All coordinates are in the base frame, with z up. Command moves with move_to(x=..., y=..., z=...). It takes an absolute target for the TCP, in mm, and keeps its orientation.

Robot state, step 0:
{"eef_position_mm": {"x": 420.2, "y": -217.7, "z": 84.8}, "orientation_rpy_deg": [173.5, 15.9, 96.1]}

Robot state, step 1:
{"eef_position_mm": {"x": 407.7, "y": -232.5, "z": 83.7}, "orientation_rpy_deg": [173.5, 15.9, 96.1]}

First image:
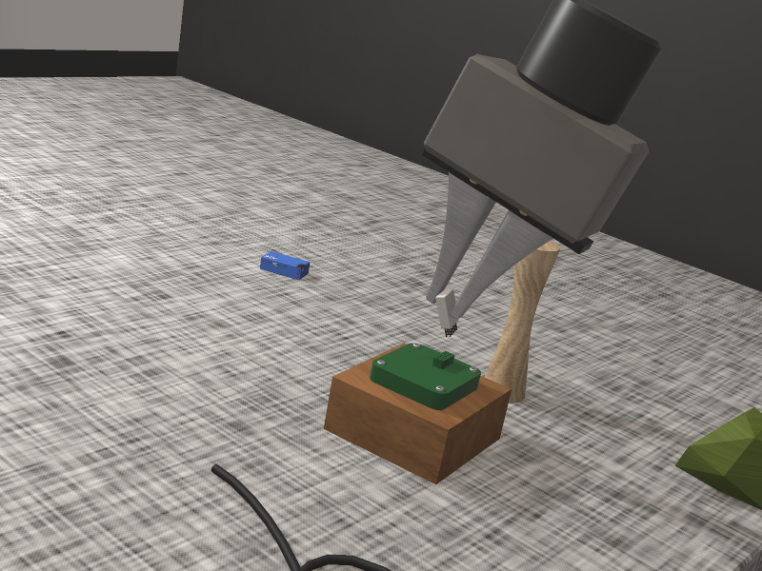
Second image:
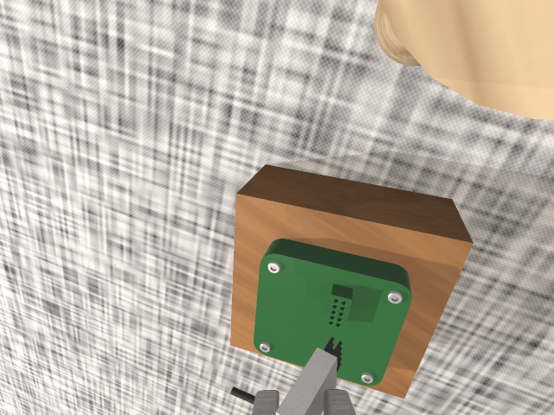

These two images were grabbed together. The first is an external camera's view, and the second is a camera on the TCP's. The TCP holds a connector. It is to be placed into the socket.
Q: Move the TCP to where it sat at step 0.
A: move_to(x=420.2, y=-217.7, z=84.8)

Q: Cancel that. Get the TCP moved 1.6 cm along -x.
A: move_to(x=391.7, y=-232.5, z=83.7)
